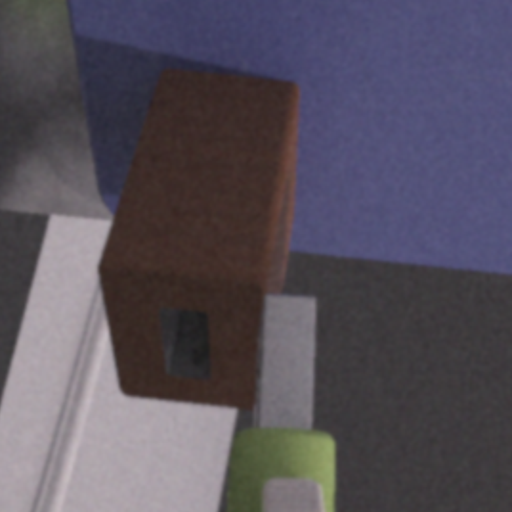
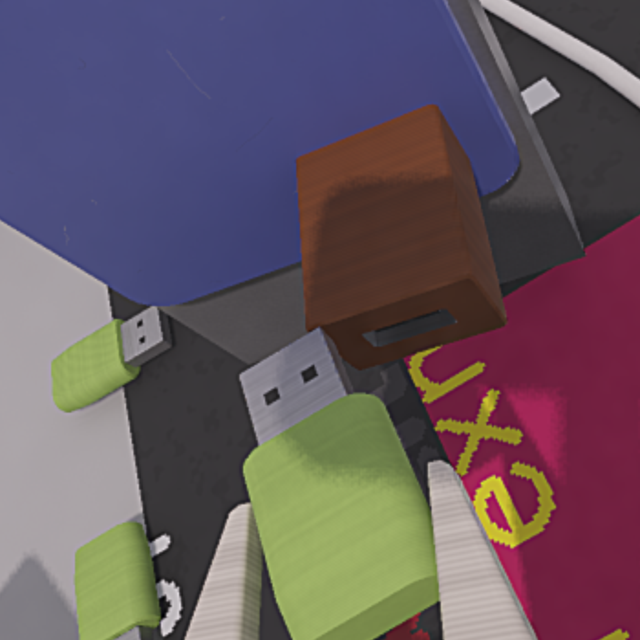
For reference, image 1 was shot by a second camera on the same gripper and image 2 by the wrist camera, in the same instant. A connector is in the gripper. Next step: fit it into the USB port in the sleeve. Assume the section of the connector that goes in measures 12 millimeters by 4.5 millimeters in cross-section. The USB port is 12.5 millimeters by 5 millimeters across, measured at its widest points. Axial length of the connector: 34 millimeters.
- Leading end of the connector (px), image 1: (285, 315)
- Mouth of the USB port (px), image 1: (186, 345)
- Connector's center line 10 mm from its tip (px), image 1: (280, 424)
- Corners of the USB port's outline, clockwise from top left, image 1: (158, 306), (207, 312), (211, 380), (166, 375)
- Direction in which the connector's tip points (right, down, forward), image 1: [0.02, -0.90, 0.43]
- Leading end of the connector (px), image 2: (286, 357)
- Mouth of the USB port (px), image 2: (409, 328)
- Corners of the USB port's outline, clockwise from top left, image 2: (360, 334), (445, 307), (458, 322), (376, 347)
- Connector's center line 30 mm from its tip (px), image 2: (365, 584)
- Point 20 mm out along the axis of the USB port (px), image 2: (431, 474)
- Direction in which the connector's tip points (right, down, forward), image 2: [-0.35, -0.63, 0.70]
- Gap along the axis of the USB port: 4.5 mm
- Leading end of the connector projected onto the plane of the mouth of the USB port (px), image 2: (285, 326)
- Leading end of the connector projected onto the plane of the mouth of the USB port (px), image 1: (291, 277)

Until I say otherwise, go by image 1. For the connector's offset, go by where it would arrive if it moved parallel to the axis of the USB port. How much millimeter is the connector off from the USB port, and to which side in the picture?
9.0 mm to the right

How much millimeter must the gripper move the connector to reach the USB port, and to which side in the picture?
9.0 mm to the left

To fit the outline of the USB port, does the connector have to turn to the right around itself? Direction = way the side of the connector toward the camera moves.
No

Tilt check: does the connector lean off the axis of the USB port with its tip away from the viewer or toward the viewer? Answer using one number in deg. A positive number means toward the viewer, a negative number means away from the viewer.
17

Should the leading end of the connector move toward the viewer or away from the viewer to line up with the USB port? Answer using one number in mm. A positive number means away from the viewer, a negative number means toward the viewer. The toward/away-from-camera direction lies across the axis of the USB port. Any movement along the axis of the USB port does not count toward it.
14.5

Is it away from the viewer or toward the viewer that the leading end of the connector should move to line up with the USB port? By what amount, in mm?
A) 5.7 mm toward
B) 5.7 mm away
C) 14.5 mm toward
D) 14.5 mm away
D

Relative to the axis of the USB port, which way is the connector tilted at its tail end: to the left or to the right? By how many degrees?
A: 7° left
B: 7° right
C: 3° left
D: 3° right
B
